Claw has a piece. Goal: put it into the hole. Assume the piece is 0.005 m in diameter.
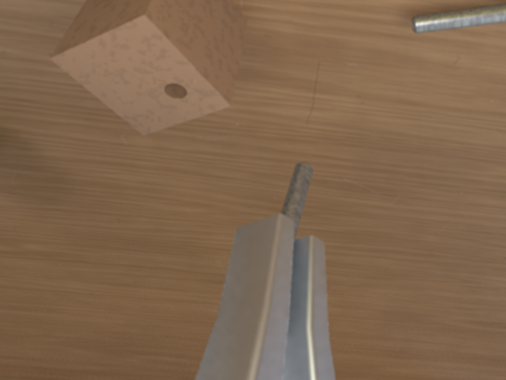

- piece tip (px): [304, 166]
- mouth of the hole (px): [175, 91]
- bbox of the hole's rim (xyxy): [164, 83, 187, 98]
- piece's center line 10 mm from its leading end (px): [295, 199]
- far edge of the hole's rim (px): [175, 98]
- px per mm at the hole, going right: 4.4
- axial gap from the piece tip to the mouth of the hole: 1.5 mm
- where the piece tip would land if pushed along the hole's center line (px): [305, 161]
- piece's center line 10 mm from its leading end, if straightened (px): [303, 200]
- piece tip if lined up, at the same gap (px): [174, 95]

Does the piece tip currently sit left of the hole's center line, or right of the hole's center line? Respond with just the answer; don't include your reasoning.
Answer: right

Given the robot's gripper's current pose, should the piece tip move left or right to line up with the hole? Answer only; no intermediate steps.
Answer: left

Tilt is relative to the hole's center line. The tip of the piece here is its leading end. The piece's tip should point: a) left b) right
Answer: a

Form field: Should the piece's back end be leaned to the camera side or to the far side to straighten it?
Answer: The back end should be leaned 3° to the camera side.

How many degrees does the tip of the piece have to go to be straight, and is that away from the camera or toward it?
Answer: 3°, away from the camera

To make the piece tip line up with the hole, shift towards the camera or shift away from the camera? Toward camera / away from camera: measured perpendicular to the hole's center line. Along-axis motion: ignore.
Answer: towards

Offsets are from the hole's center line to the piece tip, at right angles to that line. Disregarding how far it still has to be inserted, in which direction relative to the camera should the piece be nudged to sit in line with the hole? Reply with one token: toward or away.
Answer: toward
